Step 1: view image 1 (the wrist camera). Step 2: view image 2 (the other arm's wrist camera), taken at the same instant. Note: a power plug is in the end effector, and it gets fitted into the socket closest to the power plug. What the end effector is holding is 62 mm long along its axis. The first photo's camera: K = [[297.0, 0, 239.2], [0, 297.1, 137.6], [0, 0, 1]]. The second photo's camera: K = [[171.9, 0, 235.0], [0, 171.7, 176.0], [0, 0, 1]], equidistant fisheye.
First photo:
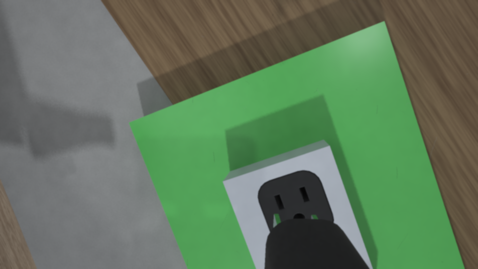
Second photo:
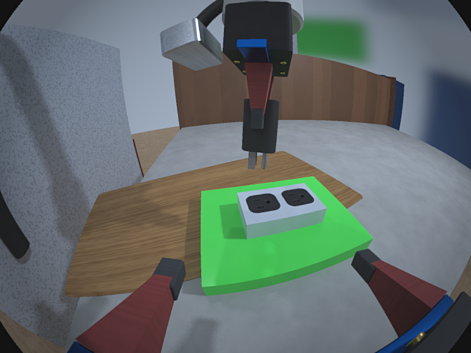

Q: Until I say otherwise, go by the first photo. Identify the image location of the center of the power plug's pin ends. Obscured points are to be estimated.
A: [293, 236]

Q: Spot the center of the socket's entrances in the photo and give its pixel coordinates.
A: [295, 208]

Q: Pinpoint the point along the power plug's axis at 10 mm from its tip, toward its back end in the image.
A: [299, 252]

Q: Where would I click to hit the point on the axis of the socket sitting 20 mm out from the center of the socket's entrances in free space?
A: [297, 225]

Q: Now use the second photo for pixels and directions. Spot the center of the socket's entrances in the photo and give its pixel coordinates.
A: [262, 202]

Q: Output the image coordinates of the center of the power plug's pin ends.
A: [257, 167]

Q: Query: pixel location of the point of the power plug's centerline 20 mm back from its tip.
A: [259, 146]

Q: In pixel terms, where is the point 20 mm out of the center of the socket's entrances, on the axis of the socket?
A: [263, 186]

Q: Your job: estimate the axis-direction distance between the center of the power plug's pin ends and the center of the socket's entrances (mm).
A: 42

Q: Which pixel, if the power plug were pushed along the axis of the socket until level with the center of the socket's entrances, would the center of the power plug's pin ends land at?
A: [257, 203]

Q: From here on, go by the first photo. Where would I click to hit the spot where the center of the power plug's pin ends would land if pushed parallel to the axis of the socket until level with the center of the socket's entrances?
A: [290, 196]

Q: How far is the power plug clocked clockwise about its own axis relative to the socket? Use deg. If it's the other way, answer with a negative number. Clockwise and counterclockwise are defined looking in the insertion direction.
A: +23

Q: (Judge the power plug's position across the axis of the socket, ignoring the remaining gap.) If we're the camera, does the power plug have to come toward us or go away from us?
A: away from us

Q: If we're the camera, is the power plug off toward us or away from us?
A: toward us

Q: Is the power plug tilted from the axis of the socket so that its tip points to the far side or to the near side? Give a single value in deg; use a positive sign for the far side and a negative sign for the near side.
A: -5

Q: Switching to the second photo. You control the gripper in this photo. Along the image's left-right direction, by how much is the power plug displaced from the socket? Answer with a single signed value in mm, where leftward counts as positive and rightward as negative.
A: +6 mm

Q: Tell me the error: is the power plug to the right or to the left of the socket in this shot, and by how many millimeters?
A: To the left, 6 millimeters
